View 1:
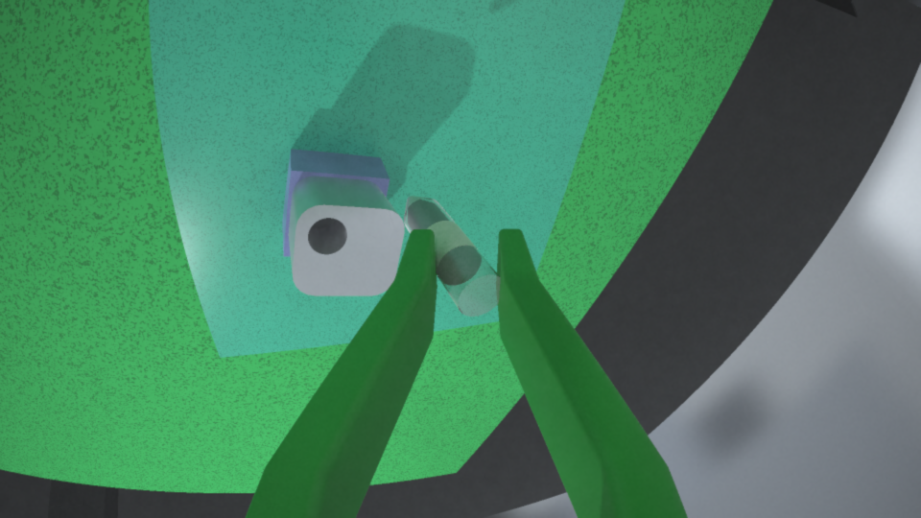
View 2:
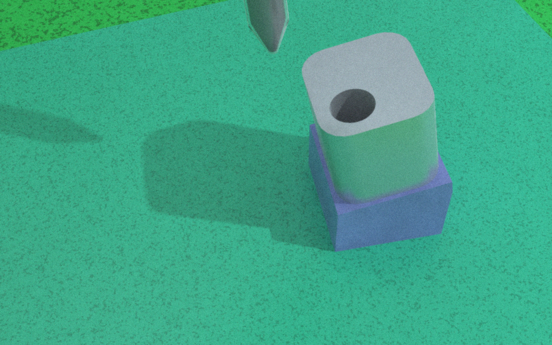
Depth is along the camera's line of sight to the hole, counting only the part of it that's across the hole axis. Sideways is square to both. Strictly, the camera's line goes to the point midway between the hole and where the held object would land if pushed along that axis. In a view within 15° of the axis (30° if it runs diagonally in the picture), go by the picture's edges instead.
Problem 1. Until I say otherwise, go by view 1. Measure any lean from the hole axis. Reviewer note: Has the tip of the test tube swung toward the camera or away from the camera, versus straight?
The tip has swung 7° toward the camera.

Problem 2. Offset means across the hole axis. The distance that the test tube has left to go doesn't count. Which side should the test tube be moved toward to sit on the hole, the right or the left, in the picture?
left

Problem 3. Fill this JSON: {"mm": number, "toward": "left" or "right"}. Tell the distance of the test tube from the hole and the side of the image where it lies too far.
{"mm": 36, "toward": "right"}

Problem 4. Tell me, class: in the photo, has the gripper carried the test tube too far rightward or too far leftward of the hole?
It has carried it too far rightward.

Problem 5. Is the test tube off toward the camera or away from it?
toward

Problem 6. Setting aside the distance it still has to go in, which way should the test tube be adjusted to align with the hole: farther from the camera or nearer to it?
Farther

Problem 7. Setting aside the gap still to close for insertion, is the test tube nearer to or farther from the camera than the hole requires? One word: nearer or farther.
nearer
